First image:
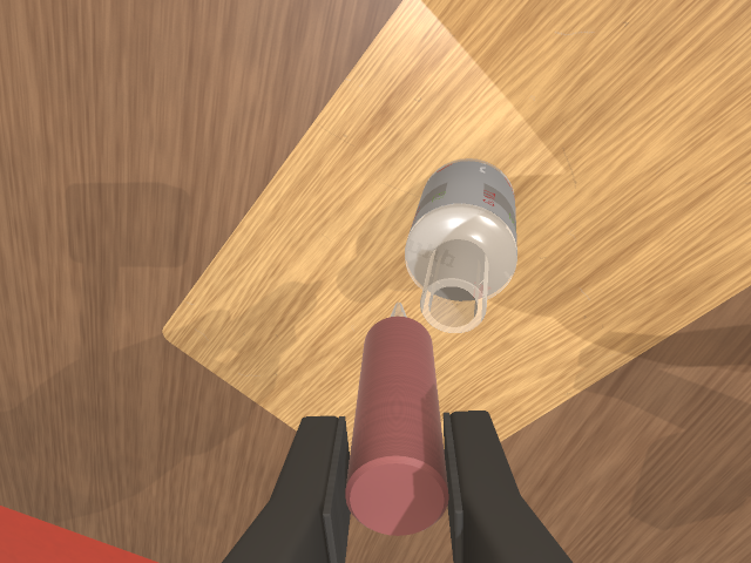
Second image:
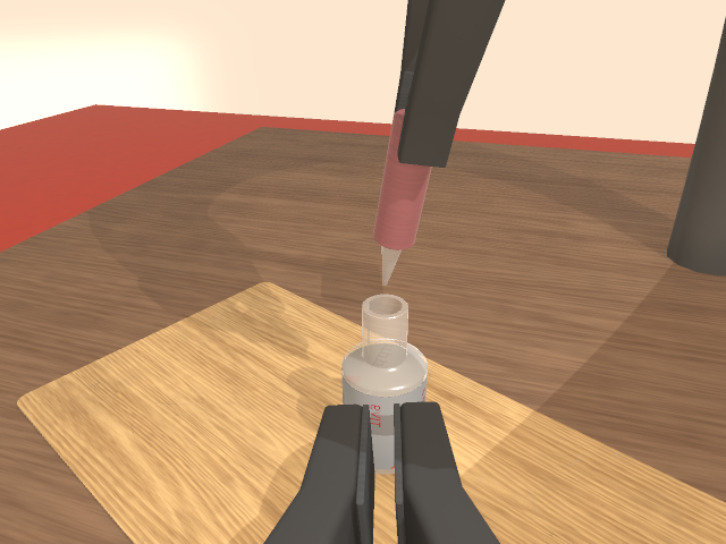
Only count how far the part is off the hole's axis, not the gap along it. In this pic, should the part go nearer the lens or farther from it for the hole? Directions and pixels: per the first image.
Nearer
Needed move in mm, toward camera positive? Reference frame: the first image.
3.1 mm
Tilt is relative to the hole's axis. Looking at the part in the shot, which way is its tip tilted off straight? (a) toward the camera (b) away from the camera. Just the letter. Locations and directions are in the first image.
b
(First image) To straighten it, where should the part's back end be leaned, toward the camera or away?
It should be leaned away from the camera.
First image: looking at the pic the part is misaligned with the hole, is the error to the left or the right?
to the left
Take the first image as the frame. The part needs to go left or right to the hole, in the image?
Right
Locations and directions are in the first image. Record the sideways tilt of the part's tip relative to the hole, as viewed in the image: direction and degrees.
Left, 8°
